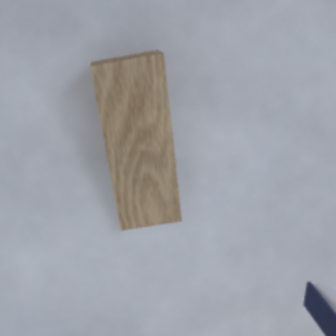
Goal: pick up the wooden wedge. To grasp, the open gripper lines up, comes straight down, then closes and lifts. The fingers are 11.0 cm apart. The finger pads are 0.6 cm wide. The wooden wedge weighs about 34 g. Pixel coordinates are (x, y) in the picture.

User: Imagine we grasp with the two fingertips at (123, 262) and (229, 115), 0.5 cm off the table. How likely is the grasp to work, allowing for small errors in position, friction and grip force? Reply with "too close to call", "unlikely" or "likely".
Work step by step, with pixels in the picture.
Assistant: Way in: clear.
The fingers overlap it by 0.4 cm from their tips.
They meet a corner or a slope.
That's too steep for friction to hold.
Answer: unlikely
